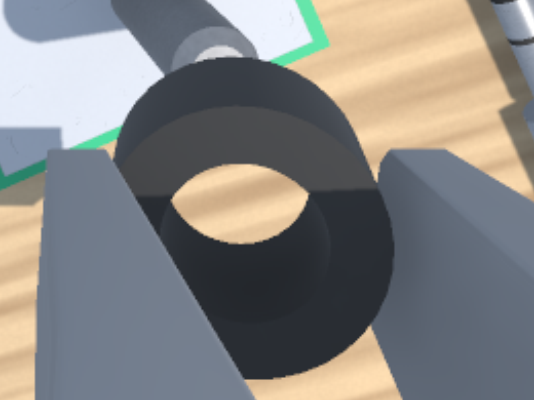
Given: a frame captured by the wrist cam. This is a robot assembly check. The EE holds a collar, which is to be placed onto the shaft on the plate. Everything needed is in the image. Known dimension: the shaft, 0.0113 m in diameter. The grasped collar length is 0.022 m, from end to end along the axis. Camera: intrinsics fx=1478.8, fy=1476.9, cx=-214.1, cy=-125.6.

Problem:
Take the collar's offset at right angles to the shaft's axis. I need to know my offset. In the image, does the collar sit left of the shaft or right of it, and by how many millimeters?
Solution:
Left of it, 8.3 mm

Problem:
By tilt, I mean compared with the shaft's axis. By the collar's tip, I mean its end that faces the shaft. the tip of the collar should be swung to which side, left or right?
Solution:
left

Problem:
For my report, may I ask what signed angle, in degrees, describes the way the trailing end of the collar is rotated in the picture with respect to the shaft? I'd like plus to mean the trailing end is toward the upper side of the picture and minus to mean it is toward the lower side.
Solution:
+3.9°

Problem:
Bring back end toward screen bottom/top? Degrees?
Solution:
Toward screen bottom, 3.9°
